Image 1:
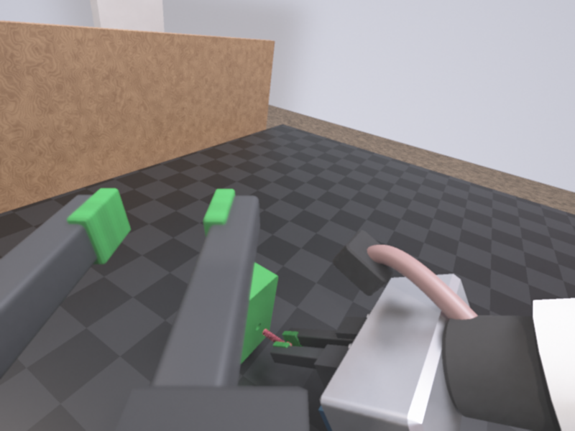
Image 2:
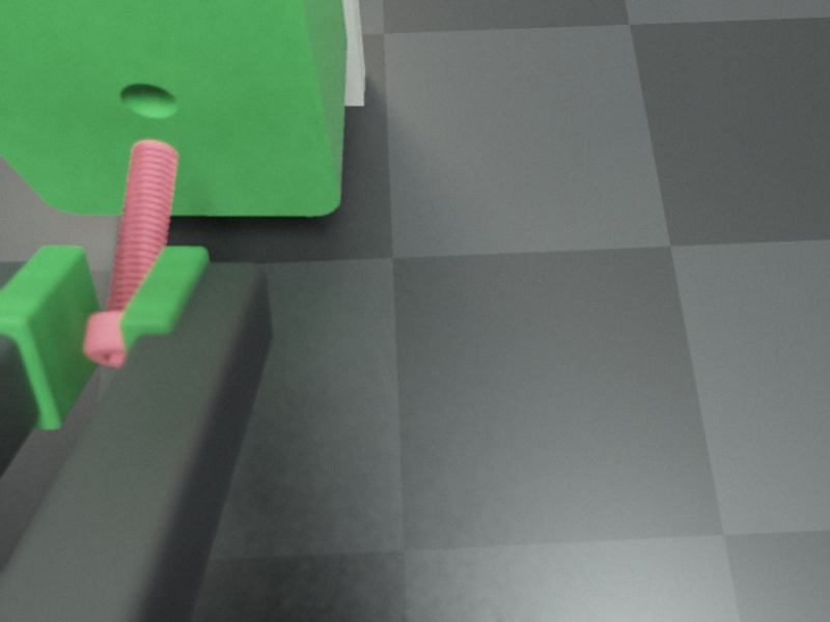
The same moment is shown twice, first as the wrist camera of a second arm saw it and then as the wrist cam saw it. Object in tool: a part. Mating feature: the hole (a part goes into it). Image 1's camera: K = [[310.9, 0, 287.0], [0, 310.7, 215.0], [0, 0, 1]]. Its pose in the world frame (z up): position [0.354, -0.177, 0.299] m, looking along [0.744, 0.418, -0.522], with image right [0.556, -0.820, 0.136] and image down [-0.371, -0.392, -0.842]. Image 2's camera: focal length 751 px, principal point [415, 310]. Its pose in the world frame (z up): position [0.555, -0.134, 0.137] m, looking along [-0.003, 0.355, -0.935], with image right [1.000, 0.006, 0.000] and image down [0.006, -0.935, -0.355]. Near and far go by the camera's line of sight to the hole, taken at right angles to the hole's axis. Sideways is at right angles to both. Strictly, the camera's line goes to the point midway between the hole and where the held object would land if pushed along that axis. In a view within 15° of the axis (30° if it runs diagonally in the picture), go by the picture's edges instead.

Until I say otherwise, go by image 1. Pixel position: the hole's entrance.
[258, 326]
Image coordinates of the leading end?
[264, 331]
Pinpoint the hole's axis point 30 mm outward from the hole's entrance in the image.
[284, 344]
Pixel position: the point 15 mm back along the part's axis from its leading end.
[276, 340]
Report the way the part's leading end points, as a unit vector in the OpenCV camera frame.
[-0.82, -0.39, 0.42]
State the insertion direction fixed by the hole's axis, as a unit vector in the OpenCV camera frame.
[-0.82, -0.39, 0.42]
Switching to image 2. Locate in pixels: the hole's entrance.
[149, 101]
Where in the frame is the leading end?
[155, 152]
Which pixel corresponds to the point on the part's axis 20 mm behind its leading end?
[134, 289]
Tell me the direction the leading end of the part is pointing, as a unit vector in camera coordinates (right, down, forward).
[0.01, -0.93, 0.35]
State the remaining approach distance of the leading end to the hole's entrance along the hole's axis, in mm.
6 mm
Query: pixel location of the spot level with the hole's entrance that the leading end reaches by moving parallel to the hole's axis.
[161, 111]
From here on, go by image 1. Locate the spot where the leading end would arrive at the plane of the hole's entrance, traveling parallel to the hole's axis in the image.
[258, 327]
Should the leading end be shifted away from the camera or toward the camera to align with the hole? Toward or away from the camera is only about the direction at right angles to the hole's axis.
Toward
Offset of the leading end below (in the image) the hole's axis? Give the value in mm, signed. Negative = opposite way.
1
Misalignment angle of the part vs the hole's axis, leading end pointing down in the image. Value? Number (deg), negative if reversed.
0
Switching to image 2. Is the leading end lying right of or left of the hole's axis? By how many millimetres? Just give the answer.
Right, 2 mm
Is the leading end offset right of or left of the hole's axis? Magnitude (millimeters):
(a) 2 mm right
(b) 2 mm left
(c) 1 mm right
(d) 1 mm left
a
